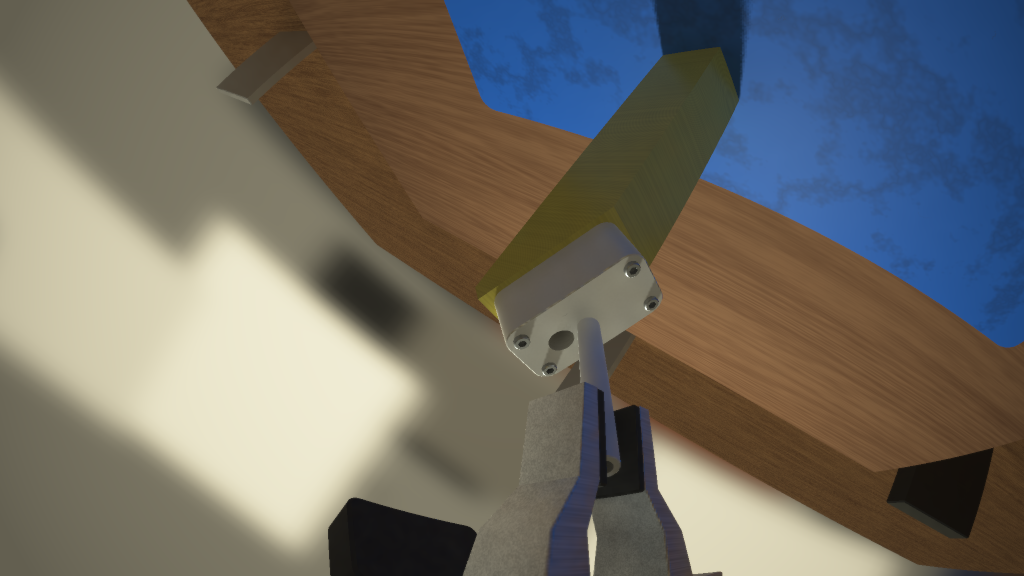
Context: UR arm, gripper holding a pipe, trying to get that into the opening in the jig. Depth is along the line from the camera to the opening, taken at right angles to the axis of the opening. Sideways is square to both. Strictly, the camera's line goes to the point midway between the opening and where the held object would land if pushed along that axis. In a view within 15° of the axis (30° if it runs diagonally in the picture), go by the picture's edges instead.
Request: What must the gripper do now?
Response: Swing the pipe's back end 11 degrees right and 18 degrees to the far side, pivoting on its tip. Move the pipe 10.0 mm left and 4.3 mm to the far side. Then guide it straight in.
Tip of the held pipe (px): (588, 327)
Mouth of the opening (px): (561, 340)
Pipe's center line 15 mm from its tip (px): (591, 352)
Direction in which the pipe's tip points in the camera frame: [0.10, -0.40, 0.91]
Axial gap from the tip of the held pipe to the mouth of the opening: 4.0 mm
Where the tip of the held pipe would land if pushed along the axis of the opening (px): (584, 319)
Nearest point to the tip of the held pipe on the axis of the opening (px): (565, 348)
